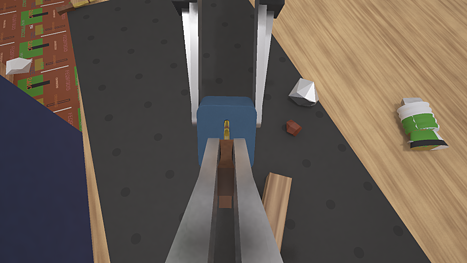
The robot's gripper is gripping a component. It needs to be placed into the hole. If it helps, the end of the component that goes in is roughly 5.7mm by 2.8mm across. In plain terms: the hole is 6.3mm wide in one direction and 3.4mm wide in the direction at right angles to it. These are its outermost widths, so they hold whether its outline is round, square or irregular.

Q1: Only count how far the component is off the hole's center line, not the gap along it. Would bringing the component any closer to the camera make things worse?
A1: Yes
